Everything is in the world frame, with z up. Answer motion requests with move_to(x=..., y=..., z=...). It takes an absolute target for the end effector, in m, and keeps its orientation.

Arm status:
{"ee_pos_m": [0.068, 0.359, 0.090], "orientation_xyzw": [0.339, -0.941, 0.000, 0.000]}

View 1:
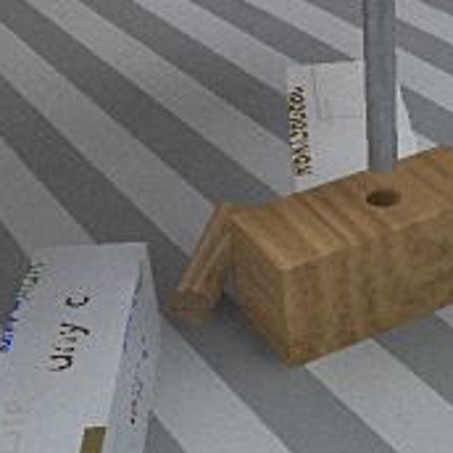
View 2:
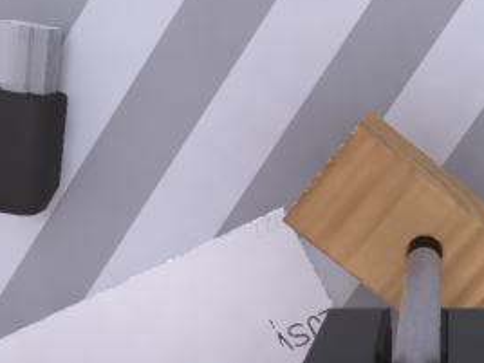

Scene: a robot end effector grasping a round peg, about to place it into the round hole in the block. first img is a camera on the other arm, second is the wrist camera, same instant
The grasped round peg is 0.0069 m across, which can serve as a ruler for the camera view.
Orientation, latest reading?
[0.339, -0.941, 0.000, 0.000]
